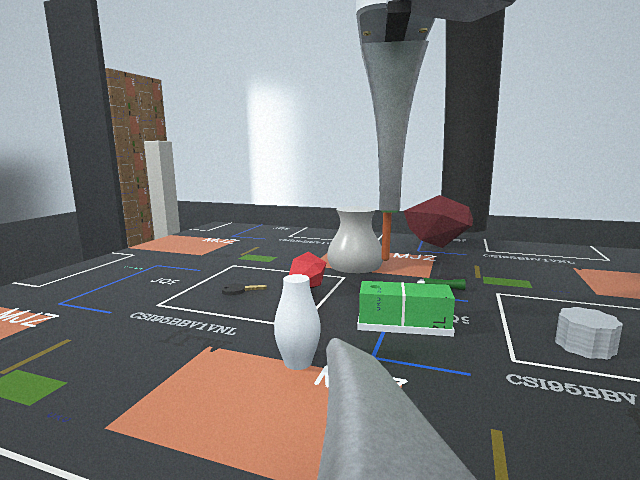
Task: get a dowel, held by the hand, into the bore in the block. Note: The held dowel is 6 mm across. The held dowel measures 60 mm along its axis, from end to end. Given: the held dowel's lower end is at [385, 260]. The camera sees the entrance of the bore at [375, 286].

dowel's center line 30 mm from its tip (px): [387, 221]
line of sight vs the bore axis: 69.9°
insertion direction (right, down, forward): [0.01, 0.97, 0.23]
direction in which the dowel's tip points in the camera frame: [0.00, 0.96, 0.27]
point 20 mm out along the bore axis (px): [376, 260]
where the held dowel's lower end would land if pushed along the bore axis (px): [384, 284]
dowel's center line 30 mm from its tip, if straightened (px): [386, 220]
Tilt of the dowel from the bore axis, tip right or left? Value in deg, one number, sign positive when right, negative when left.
-0.8
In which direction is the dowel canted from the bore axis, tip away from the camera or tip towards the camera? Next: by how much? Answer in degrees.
away, 2.2°
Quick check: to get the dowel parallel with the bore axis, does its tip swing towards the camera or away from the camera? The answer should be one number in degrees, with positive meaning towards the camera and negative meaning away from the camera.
2.2
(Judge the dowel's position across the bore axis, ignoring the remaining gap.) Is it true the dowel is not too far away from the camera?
No
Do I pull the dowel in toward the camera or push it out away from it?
Pull it in toward the camera, 4.6 mm.
